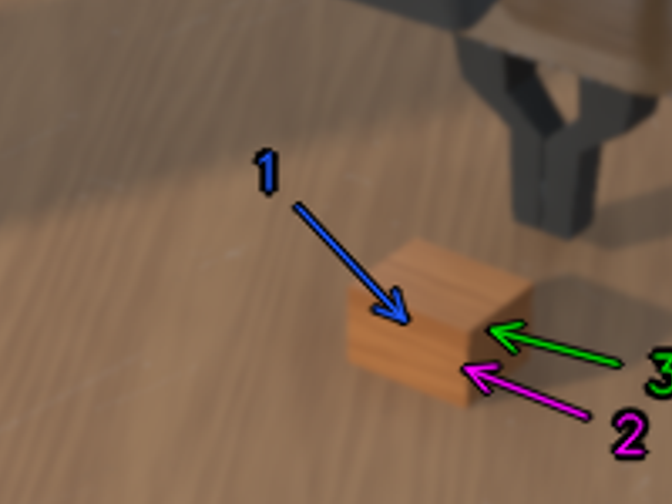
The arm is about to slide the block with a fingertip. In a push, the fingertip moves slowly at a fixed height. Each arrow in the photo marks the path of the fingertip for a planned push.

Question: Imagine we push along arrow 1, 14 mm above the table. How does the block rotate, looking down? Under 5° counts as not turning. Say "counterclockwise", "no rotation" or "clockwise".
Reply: counterclockwise
